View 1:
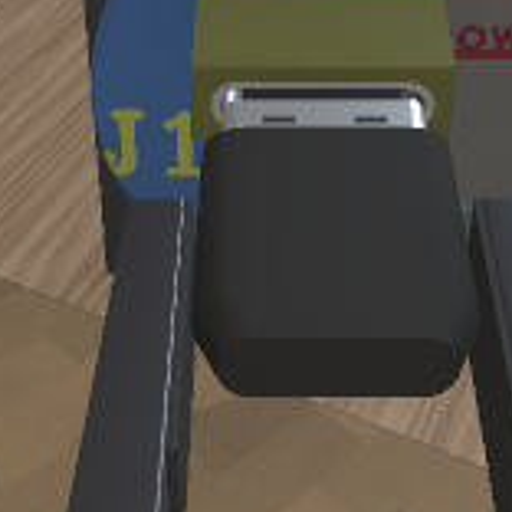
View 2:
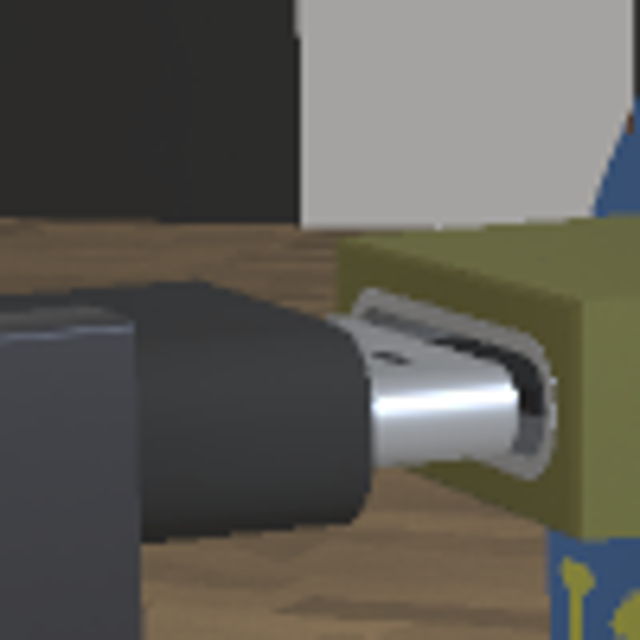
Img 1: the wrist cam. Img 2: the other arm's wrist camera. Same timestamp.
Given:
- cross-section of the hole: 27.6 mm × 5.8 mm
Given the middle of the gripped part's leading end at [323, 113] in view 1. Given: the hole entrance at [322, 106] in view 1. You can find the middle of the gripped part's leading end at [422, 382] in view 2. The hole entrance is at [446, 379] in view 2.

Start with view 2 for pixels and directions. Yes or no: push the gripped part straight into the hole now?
Yes. It's lined up and straight, so slide it straight in.

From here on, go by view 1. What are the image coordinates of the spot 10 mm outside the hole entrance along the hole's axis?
[325, 155]

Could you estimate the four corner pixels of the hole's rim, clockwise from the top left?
[220, 88], [426, 89], [423, 123], [221, 122]

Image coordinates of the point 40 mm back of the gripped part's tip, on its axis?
[337, 351]

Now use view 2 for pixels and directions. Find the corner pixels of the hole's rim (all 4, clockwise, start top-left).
[357, 302], [545, 360], [545, 465], [358, 396]

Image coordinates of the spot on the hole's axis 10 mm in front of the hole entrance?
[285, 393]

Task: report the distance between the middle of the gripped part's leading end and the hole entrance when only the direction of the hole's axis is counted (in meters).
0.001 m

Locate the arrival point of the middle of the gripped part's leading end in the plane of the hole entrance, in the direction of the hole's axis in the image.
[446, 380]

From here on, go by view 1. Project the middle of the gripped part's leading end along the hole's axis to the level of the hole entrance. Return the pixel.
[322, 106]
